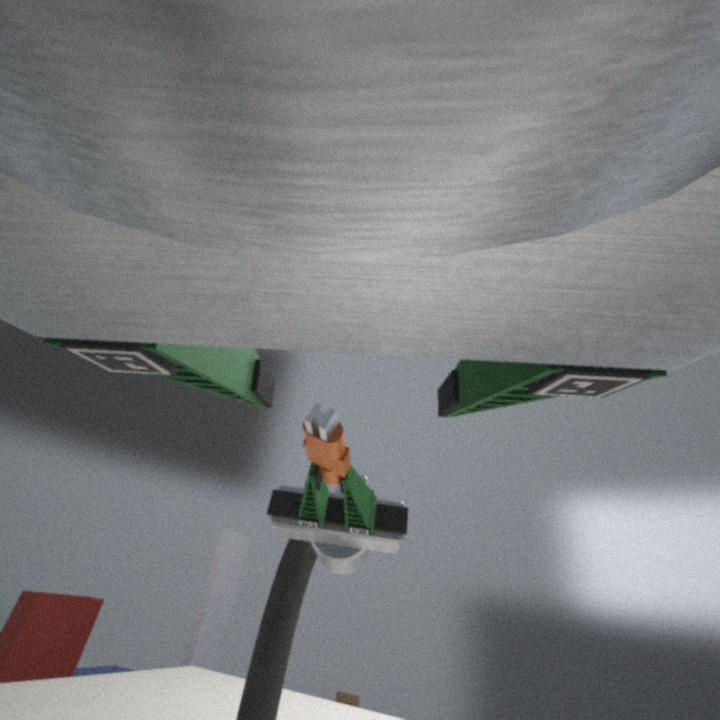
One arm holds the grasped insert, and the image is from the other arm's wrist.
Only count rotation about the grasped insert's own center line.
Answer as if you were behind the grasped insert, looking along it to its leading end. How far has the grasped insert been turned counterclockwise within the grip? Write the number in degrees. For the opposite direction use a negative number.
+19
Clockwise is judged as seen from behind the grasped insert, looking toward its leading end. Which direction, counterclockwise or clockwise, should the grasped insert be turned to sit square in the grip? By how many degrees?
Clockwise, 19°
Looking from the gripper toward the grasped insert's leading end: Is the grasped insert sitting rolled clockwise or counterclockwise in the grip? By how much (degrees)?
Counterclockwise, 19°
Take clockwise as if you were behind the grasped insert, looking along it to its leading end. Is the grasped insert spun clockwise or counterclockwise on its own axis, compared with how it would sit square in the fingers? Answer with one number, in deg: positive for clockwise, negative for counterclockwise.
-19
